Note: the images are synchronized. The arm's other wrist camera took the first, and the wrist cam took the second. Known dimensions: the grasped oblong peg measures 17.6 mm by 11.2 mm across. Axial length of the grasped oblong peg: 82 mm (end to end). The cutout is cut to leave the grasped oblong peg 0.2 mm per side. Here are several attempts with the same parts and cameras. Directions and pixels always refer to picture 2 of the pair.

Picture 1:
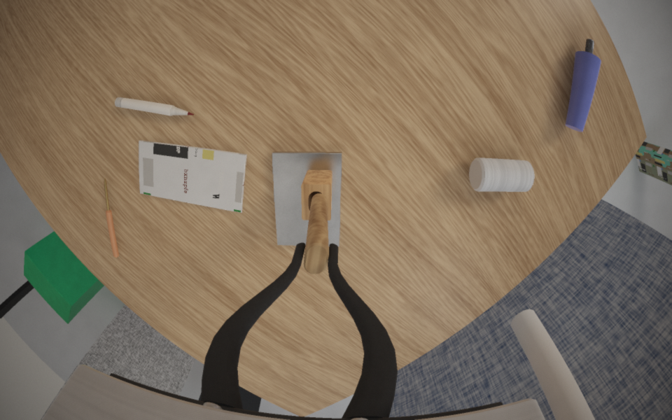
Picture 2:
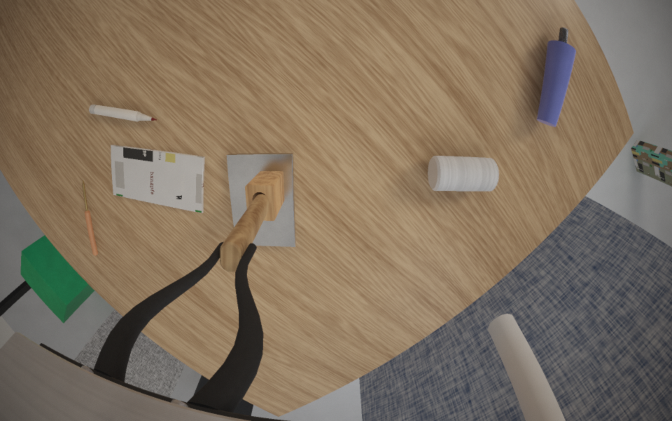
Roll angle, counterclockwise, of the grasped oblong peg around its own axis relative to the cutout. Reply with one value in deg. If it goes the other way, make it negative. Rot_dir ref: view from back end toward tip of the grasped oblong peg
-10

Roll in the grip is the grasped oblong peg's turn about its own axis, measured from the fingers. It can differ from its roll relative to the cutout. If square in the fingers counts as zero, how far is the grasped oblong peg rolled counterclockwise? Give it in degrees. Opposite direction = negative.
-10

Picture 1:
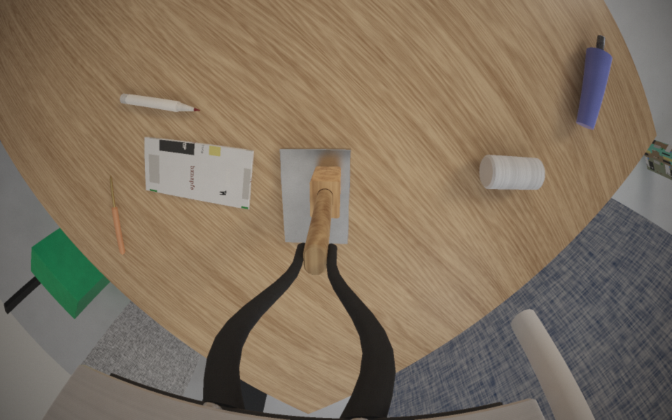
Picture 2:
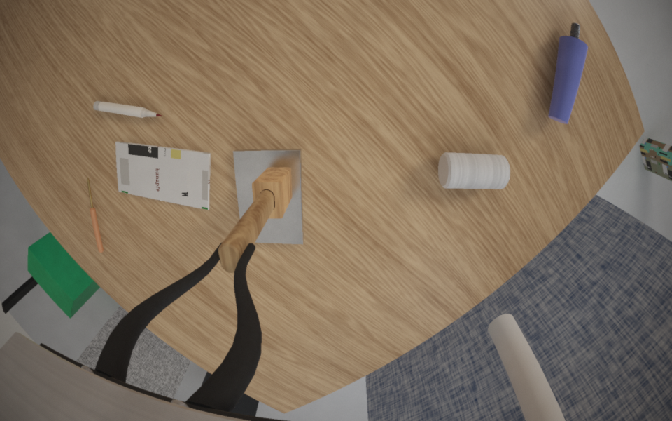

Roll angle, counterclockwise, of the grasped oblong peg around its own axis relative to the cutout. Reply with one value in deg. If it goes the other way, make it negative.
0

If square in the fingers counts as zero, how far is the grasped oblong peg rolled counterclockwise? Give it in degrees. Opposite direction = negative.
0

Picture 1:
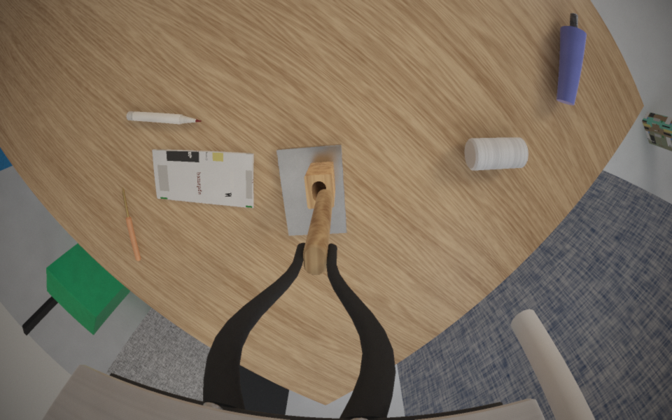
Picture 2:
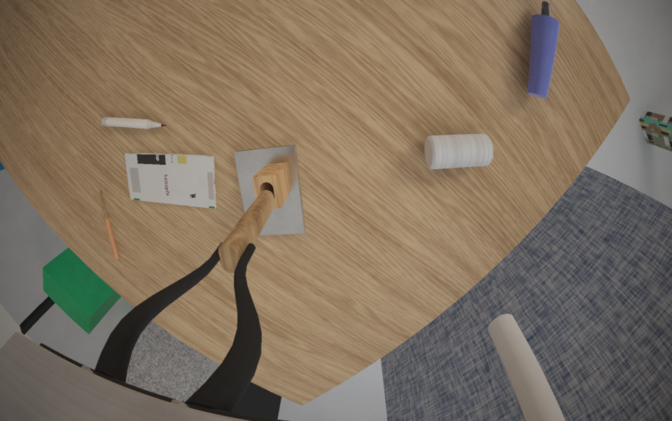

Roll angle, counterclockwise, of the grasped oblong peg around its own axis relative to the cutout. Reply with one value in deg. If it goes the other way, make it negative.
-5

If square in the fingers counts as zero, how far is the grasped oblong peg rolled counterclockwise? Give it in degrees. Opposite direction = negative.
0
